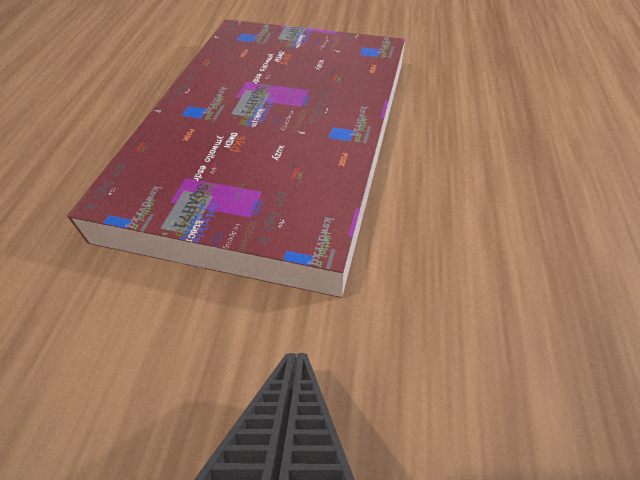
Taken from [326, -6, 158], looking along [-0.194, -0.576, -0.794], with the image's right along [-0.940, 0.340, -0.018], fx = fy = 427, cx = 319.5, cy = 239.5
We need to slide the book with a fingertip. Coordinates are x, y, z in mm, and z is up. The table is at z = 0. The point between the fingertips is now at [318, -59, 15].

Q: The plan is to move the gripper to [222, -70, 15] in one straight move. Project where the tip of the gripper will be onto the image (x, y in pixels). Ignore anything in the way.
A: [516, 266]

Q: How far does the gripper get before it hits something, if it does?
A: All the way

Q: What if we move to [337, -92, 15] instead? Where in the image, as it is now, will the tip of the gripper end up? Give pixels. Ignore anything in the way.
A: [223, 310]

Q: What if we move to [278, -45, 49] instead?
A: [443, 327]

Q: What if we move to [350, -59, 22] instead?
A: [198, 401]
